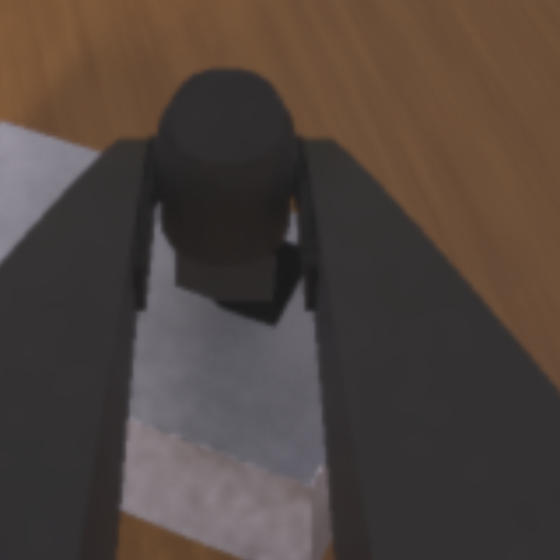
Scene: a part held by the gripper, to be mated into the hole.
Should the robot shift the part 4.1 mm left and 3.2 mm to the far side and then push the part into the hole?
Not yet. That move goes the wrong way. Swing the part's back end 3 degrees left and 7 degrees to the far side, pivoting on its tip. Roll it 25 degrees clockwise, as seen from its back end. Move the part 4.1 mm right and 3.2 mm to the far side. Then slide it straight in.

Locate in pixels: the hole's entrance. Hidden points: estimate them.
(253, 273)

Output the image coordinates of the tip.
(224, 255)

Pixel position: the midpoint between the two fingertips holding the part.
(225, 154)

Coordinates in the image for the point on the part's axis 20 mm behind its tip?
(225, 173)

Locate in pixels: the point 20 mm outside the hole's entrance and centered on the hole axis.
(248, 184)

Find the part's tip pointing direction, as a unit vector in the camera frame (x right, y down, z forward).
[-0.02, 0.64, 0.77]

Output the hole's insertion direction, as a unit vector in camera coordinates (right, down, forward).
[0.05, 0.73, 0.68]

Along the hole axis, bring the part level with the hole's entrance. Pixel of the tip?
(227, 292)
